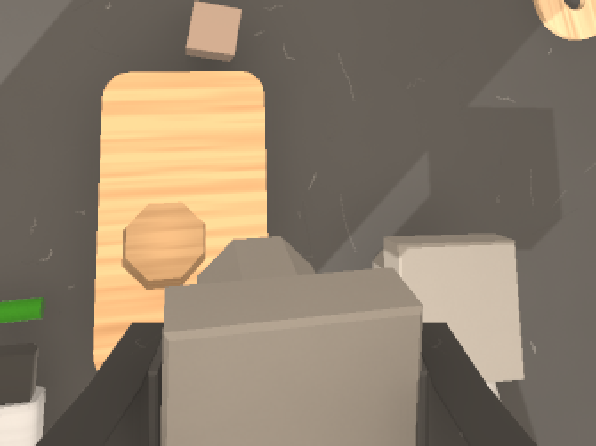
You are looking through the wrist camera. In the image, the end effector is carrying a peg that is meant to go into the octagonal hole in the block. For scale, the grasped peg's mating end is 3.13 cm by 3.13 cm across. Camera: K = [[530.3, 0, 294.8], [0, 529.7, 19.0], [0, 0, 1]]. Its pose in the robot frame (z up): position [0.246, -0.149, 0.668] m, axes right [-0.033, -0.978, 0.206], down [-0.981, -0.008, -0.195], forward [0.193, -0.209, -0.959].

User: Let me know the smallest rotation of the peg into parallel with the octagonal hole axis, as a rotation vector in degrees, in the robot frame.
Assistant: [-1, 14, 0]
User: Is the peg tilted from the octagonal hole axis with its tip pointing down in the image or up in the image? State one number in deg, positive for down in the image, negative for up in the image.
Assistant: -14
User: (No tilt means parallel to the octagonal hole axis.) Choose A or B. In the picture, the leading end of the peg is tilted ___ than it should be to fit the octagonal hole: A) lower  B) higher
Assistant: B
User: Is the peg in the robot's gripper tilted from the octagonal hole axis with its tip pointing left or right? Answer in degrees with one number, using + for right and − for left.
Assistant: -1
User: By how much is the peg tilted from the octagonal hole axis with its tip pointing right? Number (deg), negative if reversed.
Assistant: -1
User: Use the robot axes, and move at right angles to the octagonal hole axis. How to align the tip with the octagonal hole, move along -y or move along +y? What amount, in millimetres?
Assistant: +y, 26.1 mm
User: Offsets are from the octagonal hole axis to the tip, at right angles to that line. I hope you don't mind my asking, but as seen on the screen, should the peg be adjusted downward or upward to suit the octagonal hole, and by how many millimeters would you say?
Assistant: Downward, 1.4 mm
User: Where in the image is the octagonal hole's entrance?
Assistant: (164, 244)
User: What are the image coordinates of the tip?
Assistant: (255, 291)
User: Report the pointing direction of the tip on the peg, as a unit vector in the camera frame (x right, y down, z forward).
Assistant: [-0.22, -0.04, 0.97]
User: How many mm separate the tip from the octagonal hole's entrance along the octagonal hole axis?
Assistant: Can't tell exactly when looking along the axis: roughly 64 to 88 mm. A side view would help.
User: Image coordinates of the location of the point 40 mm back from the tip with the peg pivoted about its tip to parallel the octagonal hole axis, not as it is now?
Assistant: (281, 351)
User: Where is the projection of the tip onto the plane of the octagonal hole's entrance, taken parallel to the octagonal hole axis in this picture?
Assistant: (230, 238)
